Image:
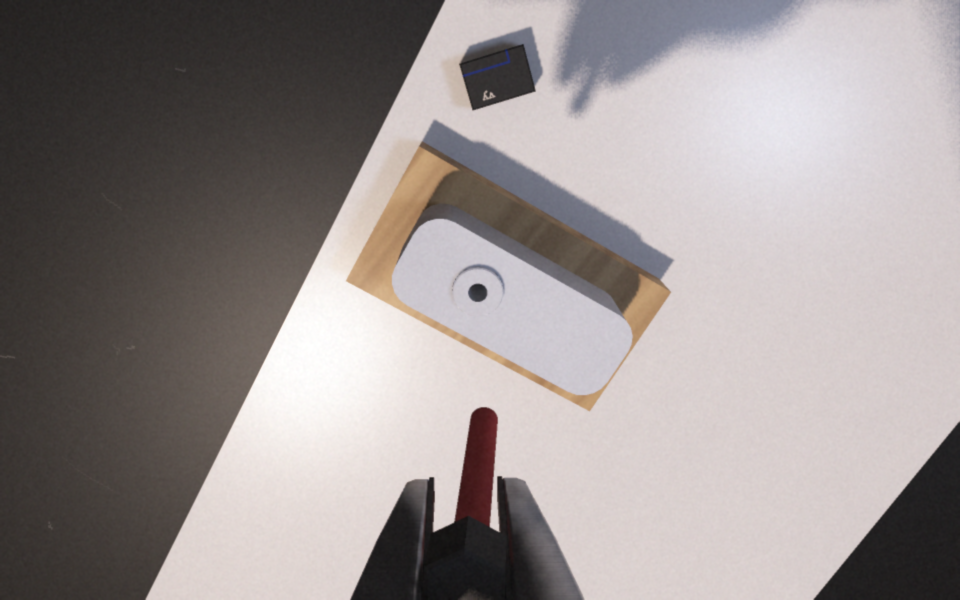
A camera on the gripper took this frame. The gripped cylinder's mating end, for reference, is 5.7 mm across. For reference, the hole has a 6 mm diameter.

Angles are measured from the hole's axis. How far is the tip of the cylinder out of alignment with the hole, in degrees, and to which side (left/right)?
4.3 degrees, right
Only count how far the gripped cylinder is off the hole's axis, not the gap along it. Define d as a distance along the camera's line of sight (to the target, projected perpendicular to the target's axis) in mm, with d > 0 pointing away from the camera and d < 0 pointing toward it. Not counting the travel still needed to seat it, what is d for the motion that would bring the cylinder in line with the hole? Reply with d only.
-2.4
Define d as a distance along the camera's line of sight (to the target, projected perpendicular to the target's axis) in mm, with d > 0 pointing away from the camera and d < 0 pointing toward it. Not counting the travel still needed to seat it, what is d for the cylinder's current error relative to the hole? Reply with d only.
2.4
